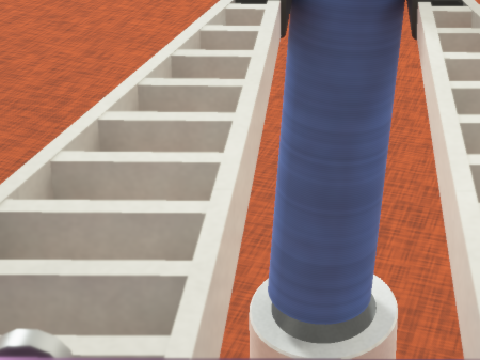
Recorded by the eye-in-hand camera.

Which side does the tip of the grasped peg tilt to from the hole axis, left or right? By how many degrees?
Left, 4°
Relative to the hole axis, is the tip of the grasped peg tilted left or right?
Left
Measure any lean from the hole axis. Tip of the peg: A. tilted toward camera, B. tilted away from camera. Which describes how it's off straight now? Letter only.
A
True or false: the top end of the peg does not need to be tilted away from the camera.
True
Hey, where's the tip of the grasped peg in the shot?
[319, 290]
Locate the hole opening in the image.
[323, 306]
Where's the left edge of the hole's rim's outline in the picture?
[271, 306]
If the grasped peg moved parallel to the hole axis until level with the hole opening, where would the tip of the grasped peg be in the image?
[319, 306]
